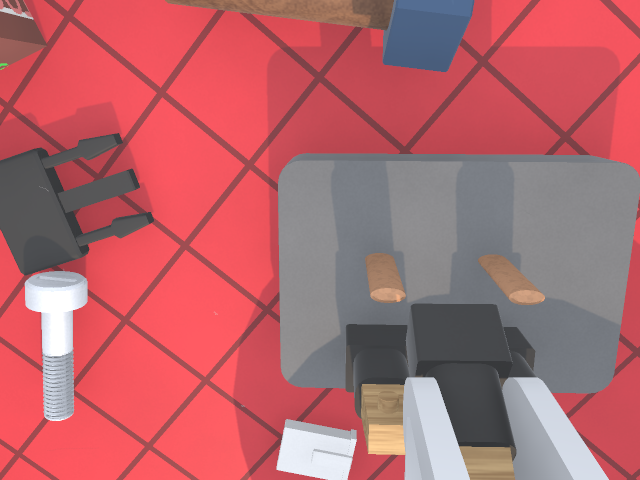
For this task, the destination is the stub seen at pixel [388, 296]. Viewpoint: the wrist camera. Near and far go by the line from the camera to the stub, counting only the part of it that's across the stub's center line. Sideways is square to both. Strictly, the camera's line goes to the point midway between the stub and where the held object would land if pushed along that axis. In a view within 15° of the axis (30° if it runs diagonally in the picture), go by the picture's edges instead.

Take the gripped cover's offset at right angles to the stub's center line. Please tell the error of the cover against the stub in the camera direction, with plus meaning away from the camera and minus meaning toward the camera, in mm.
+9.5 mm
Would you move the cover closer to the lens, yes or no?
Yes
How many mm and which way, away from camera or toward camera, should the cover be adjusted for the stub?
9.5 mm toward the camera.
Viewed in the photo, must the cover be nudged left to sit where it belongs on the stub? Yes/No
Yes
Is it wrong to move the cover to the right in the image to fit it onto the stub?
Yes
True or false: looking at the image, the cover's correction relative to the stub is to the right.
False
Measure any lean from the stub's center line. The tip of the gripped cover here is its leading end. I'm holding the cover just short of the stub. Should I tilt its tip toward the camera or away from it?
Away from the camera.
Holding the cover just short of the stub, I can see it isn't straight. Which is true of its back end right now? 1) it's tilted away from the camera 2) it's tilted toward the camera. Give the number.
1
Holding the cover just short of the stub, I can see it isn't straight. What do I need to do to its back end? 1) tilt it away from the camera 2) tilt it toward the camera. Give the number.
2
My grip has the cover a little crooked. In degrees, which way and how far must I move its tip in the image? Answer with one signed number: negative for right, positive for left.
9°
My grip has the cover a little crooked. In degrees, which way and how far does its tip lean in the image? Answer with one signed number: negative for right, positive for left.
-9°
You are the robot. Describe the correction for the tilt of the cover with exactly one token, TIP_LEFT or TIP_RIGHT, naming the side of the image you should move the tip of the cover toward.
TIP_LEFT
